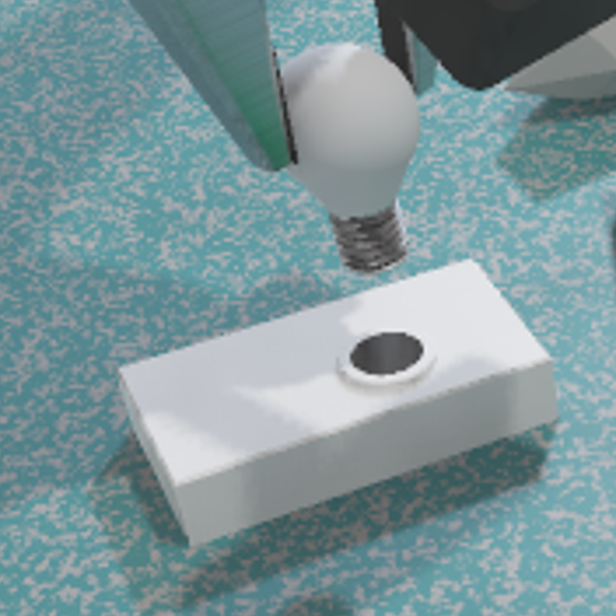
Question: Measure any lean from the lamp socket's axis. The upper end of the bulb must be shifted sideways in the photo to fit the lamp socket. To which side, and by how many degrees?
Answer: Right, 2.2°
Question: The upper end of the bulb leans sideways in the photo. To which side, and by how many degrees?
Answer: Left, 2.2°
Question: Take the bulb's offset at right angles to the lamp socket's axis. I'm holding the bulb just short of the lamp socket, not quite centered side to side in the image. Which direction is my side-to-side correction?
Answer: Leftward.
